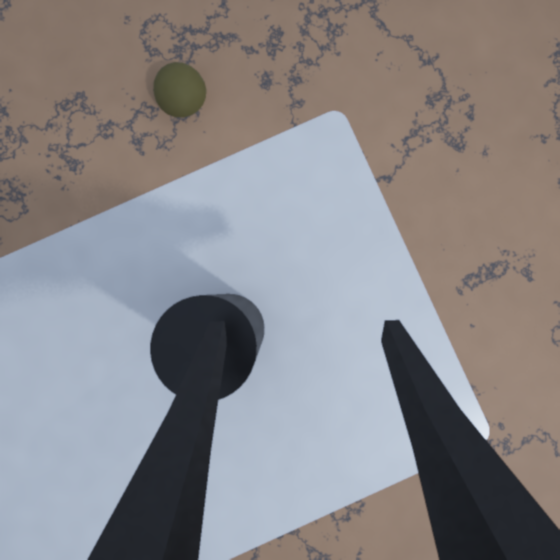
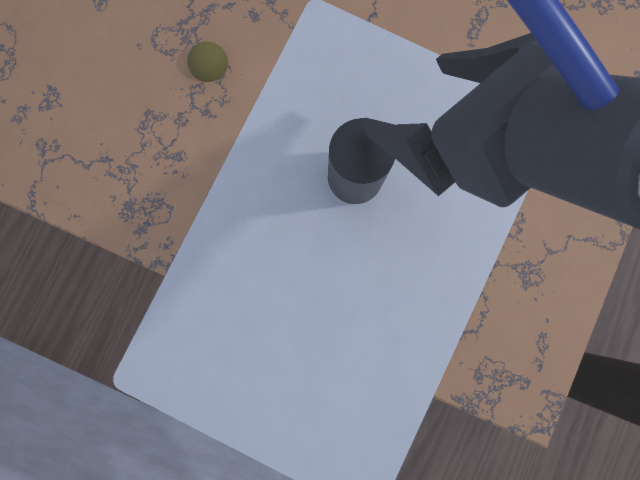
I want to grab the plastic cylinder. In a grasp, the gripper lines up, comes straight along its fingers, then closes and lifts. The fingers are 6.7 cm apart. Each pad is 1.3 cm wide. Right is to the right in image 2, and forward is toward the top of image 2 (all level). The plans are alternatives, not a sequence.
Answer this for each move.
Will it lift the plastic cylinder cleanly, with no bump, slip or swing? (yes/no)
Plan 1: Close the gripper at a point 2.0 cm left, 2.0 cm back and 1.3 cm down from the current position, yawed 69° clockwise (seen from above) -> no
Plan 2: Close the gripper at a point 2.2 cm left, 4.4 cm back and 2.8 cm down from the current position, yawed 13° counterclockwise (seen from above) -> yes
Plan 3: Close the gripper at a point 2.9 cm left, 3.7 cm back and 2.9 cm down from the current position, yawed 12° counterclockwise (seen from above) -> yes
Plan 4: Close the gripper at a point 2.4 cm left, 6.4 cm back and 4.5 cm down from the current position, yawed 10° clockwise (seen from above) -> no
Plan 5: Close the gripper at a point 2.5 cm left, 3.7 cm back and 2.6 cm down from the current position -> yes
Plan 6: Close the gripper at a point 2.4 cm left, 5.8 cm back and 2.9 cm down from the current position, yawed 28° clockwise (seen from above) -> no
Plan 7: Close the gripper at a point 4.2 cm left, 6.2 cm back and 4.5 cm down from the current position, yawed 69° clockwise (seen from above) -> no
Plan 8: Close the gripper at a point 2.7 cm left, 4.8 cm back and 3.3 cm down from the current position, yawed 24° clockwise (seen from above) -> yes
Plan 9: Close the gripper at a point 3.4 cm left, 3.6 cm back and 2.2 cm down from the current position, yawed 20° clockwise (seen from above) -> yes
